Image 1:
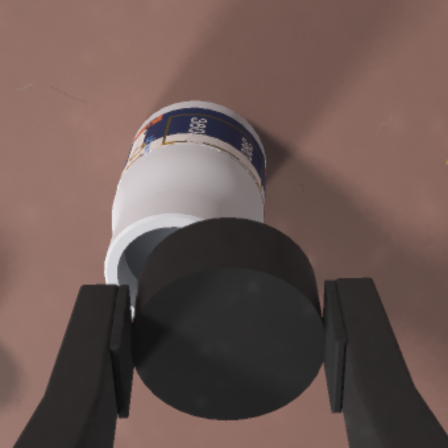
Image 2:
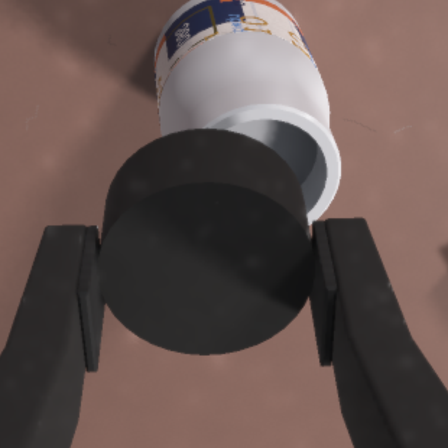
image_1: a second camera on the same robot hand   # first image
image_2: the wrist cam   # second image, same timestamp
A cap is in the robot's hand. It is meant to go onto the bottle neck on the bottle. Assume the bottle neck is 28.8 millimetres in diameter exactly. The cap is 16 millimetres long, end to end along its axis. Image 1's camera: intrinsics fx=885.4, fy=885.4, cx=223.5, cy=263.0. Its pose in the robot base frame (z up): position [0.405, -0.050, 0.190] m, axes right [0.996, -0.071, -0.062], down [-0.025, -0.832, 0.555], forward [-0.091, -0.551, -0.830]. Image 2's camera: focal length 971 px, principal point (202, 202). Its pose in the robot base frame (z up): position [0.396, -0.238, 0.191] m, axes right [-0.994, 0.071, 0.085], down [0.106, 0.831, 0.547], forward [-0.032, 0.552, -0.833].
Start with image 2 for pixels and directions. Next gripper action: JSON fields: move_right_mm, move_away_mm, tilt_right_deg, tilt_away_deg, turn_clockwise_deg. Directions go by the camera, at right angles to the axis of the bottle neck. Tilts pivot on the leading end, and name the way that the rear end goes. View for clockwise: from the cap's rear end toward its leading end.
{"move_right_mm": 10.5, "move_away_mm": 0.0, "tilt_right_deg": 4, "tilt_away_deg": 1, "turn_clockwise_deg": 0}
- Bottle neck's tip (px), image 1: (176, 278)
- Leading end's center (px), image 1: (227, 293)
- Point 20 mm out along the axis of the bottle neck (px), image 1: (164, 342)
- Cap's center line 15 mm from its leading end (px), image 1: (228, 344)
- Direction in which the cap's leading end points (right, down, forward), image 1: [-0.01, -0.55, 0.83]
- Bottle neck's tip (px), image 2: (260, 178)
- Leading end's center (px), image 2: (205, 214)
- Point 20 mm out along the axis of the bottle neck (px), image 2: (277, 246)
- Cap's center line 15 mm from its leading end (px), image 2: (206, 269)
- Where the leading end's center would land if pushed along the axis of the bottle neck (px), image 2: (201, 191)
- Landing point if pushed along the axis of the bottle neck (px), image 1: (229, 271)
